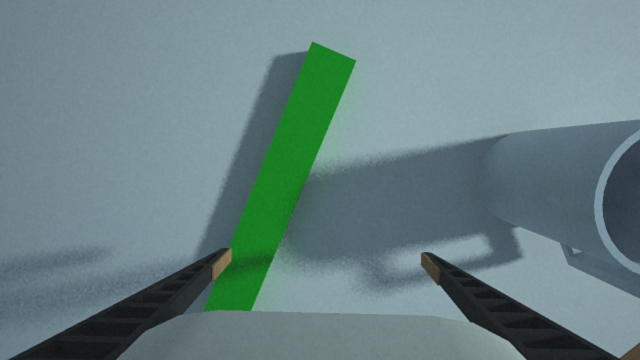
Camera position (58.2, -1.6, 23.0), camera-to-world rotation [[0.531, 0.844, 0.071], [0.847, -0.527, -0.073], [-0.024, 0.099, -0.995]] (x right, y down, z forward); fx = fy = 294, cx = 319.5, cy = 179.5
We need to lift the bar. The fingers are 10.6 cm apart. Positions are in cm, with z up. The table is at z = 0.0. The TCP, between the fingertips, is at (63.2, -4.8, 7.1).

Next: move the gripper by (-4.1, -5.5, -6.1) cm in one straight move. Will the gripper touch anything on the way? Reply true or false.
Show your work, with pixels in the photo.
Path of the gripper's tip: (325, 256) to (236, 220)
Height above the table: 7.1 cm to 0.9 cm
Nothing is in the way.
Answer: false

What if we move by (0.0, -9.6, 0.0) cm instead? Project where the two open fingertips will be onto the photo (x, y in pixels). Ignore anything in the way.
(97, 336) and (277, 341)

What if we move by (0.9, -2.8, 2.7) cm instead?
(176, 319) and (398, 325)

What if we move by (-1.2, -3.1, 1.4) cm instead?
(161, 274) and (365, 279)

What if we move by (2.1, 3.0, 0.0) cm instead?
(296, 257) and (487, 261)

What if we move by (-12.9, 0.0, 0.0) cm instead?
(97, 54) and (296, 55)

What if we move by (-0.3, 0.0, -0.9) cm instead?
(233, 244) and (413, 248)

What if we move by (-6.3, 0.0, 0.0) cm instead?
(168, 159) and (361, 161)

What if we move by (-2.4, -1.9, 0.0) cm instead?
(180, 236) and (369, 240)
